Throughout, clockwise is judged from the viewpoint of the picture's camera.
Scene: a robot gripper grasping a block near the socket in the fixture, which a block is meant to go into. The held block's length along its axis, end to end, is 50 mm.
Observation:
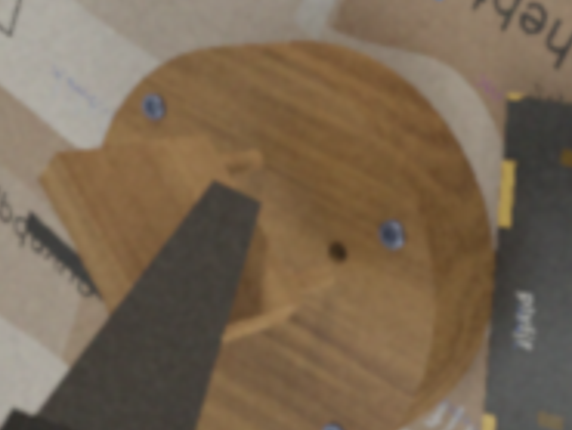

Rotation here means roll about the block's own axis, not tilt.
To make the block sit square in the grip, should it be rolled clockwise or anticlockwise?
anticlockwise
